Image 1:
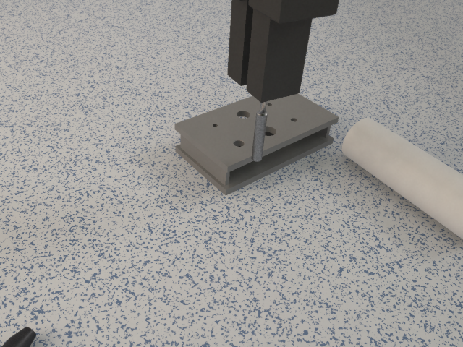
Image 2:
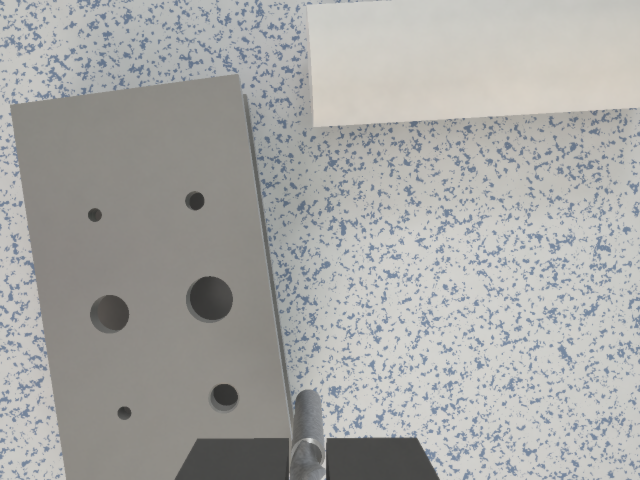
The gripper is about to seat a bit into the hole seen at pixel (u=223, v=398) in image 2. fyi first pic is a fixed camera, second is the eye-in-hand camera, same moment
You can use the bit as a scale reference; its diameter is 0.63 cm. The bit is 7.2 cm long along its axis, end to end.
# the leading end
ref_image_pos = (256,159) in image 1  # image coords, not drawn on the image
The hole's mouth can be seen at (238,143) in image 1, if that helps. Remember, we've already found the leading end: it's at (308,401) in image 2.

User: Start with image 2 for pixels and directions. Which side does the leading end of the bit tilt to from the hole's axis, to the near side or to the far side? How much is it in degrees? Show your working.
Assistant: If it were straight, the bit would be seen about 18° from end-on
It's seen about 17° from end-on
Its tail end leans 18 - 17 = 1° to the near side, so its leading end points to the far side
Answer: Far side, 1 deg
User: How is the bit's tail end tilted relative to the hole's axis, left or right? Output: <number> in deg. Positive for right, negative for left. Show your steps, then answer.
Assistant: Leading end at (308,401)
30 mm back along its center line: (308,451)
If it were straight, that would be at (308,451)
The difference has a component of 1.0 px left
At about 5.3 px/mm, that's 1.0 / 5.3 = 0.2 mm
Its tail end leans asin(0.2 / 30) = 0° that way
Answer: 0
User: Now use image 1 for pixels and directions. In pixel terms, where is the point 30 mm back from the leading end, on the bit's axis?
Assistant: (261,115)
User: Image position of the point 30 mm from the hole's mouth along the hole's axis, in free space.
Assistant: (242,101)
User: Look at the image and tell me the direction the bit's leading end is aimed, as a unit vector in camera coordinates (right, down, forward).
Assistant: [-0.06, 0.78, 0.62]
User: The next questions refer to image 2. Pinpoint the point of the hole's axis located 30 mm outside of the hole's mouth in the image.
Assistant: (199,447)
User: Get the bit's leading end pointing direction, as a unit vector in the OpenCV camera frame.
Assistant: [-0.02, 0.00, 1.00]
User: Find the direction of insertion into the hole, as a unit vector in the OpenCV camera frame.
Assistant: [-0.03, -0.01, 1.00]
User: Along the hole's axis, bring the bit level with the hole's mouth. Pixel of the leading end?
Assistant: (308,399)
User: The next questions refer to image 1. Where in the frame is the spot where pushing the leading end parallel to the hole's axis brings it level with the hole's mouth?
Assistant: (256,161)
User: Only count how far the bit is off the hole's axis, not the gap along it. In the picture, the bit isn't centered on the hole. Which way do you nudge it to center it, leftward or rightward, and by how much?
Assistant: Leftward, 11.7 mm
